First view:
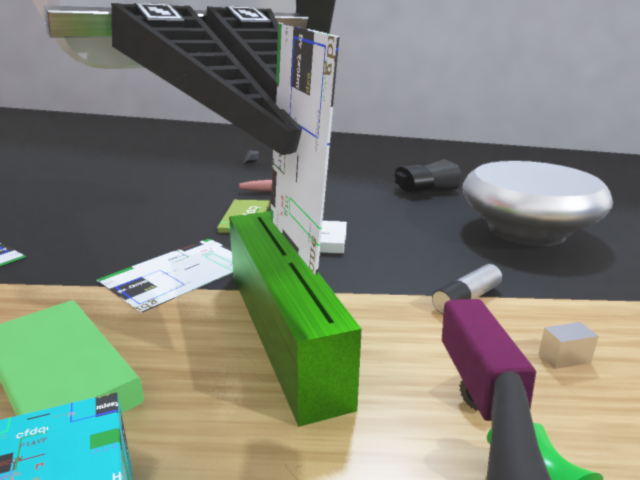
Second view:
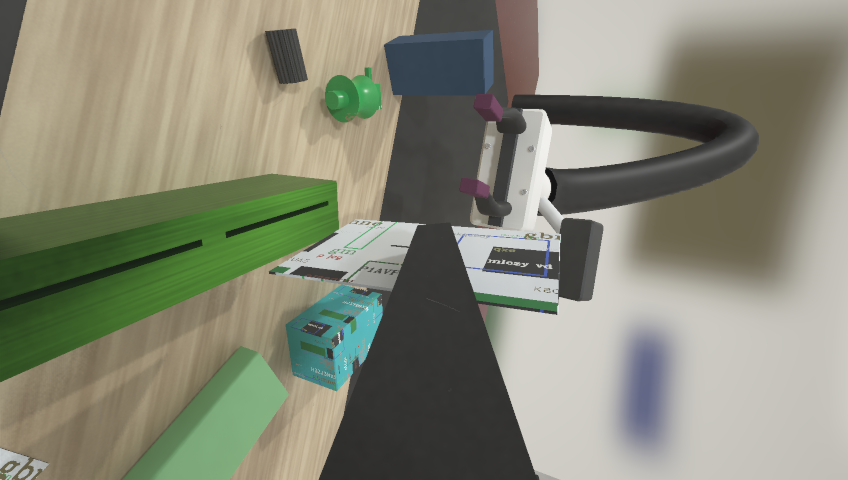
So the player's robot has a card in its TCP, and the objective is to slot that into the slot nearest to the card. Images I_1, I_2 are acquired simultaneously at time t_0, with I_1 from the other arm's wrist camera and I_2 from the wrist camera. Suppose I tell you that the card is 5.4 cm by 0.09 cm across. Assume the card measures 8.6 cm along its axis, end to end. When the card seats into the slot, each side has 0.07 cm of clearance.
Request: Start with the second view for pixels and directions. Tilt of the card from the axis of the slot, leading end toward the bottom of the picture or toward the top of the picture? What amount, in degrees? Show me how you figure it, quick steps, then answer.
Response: Leading end at (319, 241)
50 mm back along its center line: (445, 254)
If it were straight, that would be at (442, 265)
The difference has a component of 11.1 px toward the top of the picture
At about 3.01 px/mm, that's 11.1 / 3.01 = 3.7 mm
Its back end leans asin(3.7 / 50) = 4° that way, so its leading end points toward the bottom of the picture
Answer: 4° down

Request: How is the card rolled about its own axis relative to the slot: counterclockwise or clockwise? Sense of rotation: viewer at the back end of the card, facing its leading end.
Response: counterclockwise

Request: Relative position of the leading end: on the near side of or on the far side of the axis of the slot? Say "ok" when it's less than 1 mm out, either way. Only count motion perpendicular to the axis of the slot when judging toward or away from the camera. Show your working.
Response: The second view: leading end at (319, 241), slot at (285, 216)
The first view: leading end at (291, 244), slot at (308, 289)
Let g be the gap along the axis, d the offset away from the second view's camera, and s the offset downward in the second view
s ≈ 7.6 mm
In the second view it looks 13.4 mm out along the axis: 0.73 g + 0.68 d - 0.02 s = 13.4
In the first view it looks 19.4 mm out along the axis: 0.86 g - 0.5 d + 0.03 s = 19.4
Solving: g = 20.9 mm, d = -2.5 mm
Answer: near side

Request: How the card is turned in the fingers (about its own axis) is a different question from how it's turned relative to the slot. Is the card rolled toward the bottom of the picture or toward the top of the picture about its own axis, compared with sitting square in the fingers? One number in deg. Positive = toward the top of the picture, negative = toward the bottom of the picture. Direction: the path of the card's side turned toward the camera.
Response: 13

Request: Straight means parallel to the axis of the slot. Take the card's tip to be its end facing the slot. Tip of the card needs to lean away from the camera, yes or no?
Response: Yes
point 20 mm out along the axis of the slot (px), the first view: (308, 248)
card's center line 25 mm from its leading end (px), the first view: (294, 189)
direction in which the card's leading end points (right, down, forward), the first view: [-0.07, 0.90, 0.44]
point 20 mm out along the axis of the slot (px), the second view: (325, 222)
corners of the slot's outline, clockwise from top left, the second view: (225, 231), (327, 200), (328, 205), (226, 238)
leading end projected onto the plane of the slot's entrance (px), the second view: (277, 233)
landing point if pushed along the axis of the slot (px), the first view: (292, 286)

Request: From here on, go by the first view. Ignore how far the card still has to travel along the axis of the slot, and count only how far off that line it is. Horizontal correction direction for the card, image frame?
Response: right

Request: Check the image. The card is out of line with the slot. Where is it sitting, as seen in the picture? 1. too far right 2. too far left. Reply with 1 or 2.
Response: 2
